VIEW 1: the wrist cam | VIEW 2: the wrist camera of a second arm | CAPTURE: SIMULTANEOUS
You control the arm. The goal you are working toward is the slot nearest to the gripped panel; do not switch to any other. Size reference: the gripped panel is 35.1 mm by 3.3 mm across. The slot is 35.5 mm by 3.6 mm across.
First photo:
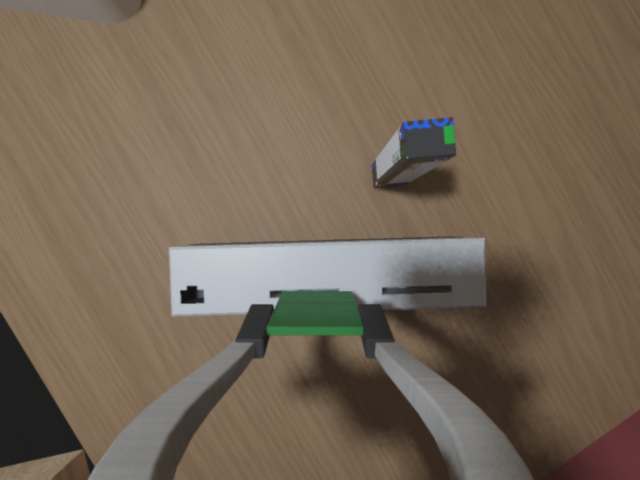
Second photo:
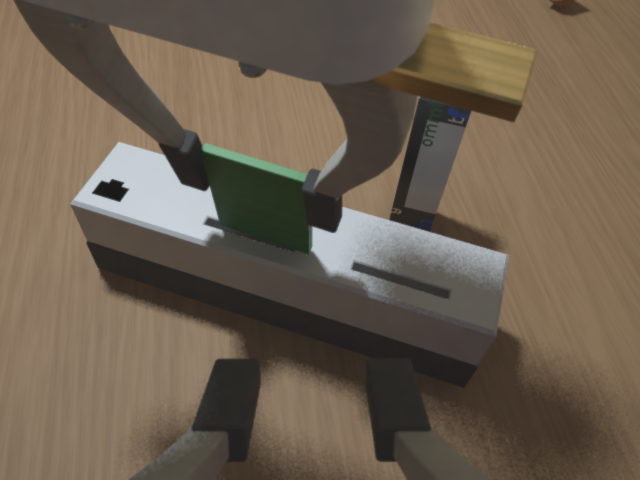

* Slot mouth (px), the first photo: [304, 293]
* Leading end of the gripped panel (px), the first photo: [316, 293]
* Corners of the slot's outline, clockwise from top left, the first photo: [269, 291], [339, 289], [339, 296], [270, 298]
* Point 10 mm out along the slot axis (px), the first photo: [303, 297]
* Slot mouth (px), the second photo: [250, 233]
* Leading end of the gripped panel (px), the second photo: [265, 236]
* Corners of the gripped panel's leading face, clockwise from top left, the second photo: [223, 218], [312, 247], [309, 254], [220, 225]
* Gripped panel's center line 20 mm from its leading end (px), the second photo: [261, 206]
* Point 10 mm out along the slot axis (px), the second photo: [248, 216]
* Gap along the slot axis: 1.5 mm
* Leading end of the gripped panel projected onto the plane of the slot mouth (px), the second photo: [265, 238]
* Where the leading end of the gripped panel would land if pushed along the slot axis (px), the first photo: [316, 293]
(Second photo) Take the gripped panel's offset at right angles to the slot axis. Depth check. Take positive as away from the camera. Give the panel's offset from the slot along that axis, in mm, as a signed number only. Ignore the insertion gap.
-2.7
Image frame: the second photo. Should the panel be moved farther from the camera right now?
Yes
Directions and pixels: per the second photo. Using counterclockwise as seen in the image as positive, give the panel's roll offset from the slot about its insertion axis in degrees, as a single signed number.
-2
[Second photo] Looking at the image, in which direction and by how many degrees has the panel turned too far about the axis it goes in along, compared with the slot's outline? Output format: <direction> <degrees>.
clockwise 2
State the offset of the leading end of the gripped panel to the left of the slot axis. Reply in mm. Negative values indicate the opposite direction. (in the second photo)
-5.7
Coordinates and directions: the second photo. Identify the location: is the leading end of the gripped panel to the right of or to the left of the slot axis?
Right
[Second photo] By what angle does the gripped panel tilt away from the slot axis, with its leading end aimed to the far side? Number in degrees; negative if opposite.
6
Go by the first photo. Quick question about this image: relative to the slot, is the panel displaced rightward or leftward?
It's displaced rightward.
